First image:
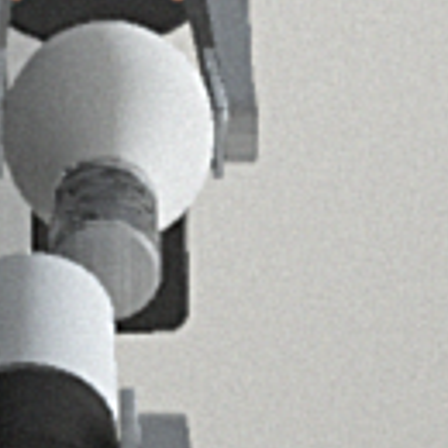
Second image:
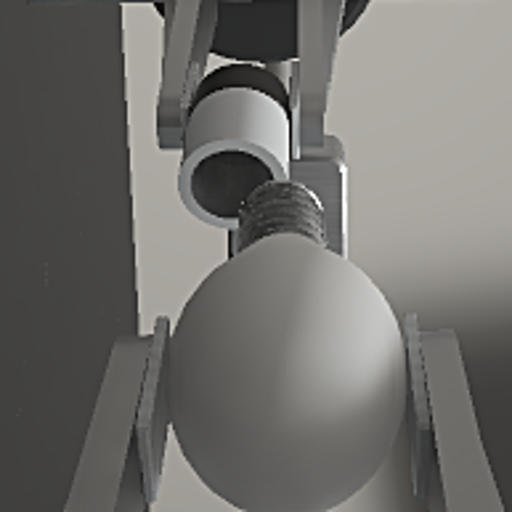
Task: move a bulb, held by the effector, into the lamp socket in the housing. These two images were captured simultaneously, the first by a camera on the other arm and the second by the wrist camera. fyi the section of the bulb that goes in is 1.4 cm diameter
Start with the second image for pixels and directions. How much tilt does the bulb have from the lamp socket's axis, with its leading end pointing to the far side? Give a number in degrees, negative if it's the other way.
5.5
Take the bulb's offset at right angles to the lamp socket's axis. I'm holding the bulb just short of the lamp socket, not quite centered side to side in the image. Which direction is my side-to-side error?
Rightward.
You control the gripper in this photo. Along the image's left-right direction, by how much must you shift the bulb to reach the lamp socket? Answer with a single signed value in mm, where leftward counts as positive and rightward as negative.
+8.4 mm
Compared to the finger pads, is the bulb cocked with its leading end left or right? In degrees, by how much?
2.9° left
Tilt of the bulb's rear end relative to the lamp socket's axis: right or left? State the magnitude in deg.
2.3° right
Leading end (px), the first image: (102, 273)
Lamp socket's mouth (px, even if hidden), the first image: (30, 320)
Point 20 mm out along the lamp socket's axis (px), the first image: (35, 201)
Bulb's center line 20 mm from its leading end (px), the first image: (106, 176)
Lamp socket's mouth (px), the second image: (232, 185)
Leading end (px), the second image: (281, 214)
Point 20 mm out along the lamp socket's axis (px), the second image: (222, 276)
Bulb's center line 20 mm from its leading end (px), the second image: (284, 303)
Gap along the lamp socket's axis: 6.9 mm
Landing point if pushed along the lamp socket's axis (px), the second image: (282, 186)
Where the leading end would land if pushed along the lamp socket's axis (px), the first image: (104, 317)
